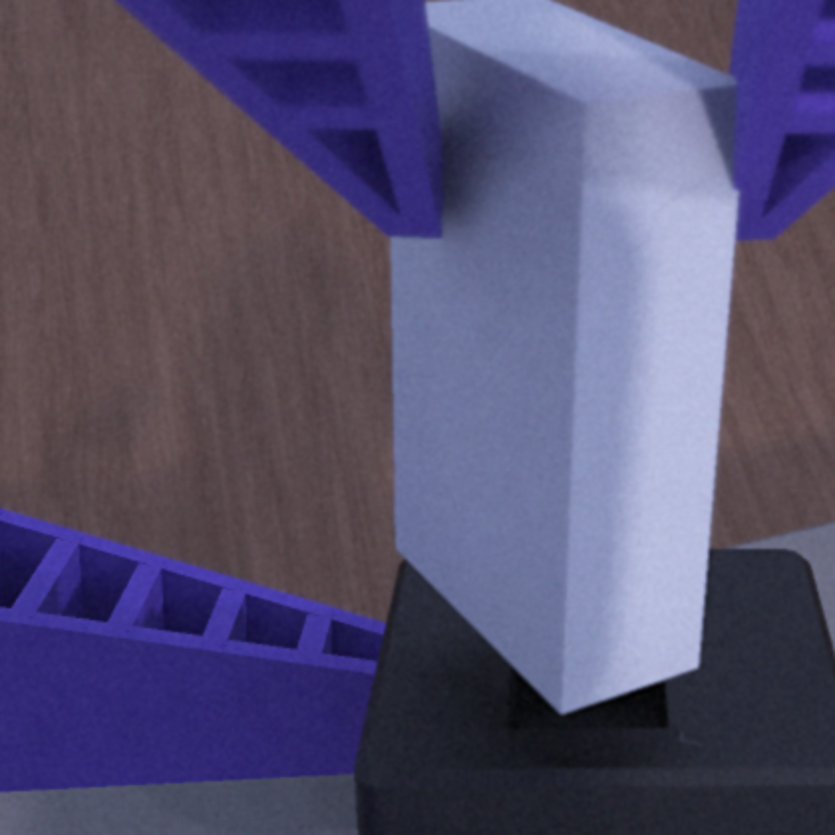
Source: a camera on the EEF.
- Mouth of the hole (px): (587, 641)
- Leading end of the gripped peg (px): (539, 604)
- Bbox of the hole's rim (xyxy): [506, 568, 669, 729]
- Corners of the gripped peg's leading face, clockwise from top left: (395, 547), (521, 514), (698, 667), (561, 713)
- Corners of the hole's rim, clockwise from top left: (518, 568), (655, 568), (669, 728), (506, 729)
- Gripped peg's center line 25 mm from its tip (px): (547, 353)
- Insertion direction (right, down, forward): [-0.02, 0.92, 0.40]
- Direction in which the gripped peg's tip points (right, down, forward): [-0.06, 0.88, 0.47]
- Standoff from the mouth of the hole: 6.4 mm
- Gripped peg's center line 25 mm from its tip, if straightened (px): (537, 344)
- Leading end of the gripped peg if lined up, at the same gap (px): (587, 581)
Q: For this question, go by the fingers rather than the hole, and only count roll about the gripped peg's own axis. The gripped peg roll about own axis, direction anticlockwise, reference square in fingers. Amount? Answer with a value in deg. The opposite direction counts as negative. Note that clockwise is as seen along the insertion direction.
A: 32
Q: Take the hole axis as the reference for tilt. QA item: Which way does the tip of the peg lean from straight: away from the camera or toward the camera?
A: The tip leans 5° away from the camera.
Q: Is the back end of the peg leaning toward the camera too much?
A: Yes
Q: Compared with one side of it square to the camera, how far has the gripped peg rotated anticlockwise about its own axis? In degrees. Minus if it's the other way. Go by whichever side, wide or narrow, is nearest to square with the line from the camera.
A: 32
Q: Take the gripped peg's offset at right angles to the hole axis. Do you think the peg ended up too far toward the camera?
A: Yes
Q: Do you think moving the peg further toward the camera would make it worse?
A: Yes
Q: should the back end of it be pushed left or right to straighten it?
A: left
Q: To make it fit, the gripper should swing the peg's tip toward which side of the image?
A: Right
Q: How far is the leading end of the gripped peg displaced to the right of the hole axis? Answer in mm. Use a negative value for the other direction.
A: -4.5
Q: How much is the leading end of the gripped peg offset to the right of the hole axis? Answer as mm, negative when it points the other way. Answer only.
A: -4.5
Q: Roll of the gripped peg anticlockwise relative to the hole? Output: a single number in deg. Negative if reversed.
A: 32
